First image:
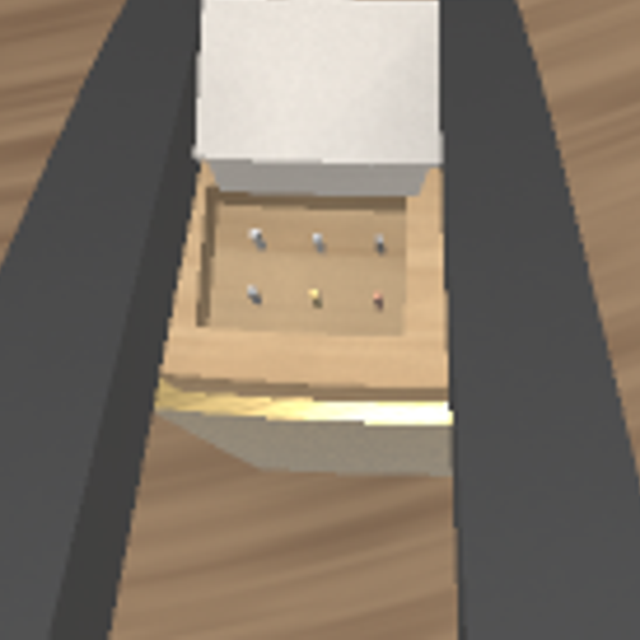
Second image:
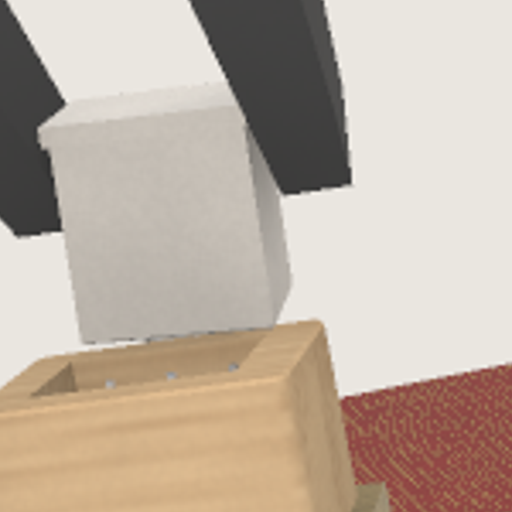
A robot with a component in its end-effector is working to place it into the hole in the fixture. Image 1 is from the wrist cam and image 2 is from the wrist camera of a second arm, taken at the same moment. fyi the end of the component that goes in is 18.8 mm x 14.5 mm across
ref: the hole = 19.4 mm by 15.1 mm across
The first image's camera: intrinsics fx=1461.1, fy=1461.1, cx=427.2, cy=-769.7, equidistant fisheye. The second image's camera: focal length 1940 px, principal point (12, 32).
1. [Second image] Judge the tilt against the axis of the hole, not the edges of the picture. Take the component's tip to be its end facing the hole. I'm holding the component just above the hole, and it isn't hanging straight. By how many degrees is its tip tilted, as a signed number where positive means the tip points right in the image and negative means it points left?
-2°
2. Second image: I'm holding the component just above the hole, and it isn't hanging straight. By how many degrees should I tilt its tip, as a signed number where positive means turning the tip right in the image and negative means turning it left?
2°
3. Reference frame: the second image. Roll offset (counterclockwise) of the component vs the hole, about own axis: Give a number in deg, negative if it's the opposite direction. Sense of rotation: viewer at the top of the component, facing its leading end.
+2
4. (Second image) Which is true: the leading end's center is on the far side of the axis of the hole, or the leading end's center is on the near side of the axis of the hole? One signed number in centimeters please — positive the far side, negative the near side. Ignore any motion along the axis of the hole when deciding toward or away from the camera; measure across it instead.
+1.3
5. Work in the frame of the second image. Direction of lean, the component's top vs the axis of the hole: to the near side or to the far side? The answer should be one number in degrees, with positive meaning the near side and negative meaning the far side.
+6
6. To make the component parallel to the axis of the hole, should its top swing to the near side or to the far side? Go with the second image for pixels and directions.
Far side
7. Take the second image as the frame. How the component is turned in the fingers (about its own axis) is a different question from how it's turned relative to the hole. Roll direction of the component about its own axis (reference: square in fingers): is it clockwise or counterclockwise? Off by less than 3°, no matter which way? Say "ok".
ok
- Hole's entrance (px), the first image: (302, 261)
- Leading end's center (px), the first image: (320, 126)
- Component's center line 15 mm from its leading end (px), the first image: (319, 95)
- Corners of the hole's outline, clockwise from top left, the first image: (206, 184), (407, 193), (404, 337), (195, 327)
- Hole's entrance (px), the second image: (149, 365)
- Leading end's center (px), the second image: (189, 316)
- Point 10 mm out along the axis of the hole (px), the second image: (128, 259)
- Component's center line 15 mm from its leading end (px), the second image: (166, 168)
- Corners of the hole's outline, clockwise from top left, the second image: (26, 398), (71, 361), (266, 334), (236, 370)
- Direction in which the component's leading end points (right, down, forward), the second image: [0.16, 0.98, 0.11]
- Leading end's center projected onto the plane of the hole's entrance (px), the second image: (193, 332)
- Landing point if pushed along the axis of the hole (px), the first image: (321, 130)
